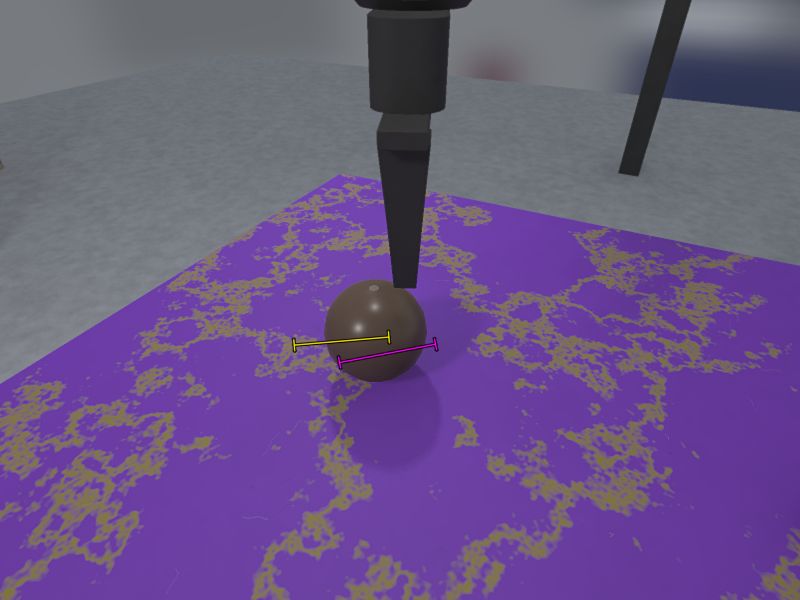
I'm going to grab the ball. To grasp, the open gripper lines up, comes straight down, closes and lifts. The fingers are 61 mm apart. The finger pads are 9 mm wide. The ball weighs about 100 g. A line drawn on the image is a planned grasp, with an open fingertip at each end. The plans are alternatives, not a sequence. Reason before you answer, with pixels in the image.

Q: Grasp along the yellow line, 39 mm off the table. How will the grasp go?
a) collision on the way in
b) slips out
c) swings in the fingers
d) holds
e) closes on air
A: Open fingertips: (294, 345) and (388, 337)
Way in: a finger hits the ball at (387, 300).
Answer: a

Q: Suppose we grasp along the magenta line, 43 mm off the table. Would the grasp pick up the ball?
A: Open fingertips: (339, 362) and (435, 344)
Way in: clear.
The fingers overlap it by 8 mm from their tips.
They only catch its edge, so the first finger pushes it aside.
Answer: No
